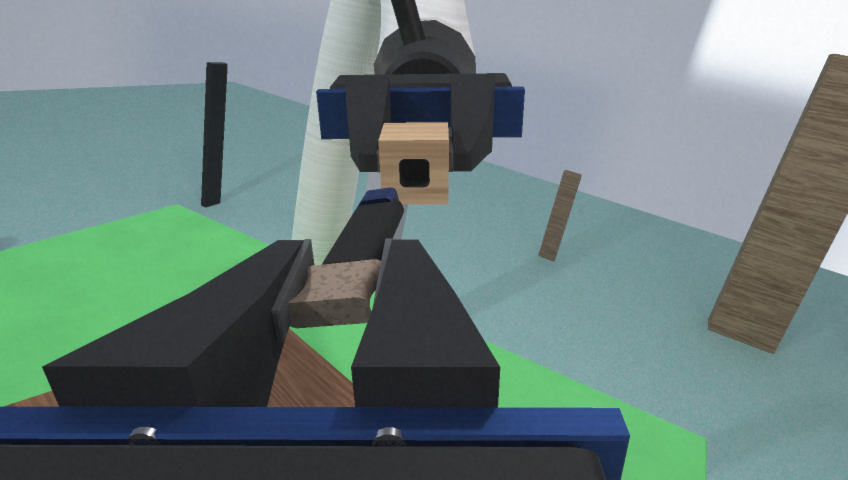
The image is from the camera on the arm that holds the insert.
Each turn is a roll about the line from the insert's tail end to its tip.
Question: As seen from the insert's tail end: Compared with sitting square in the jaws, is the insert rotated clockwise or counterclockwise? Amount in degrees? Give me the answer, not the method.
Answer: counterclockwise, 11°
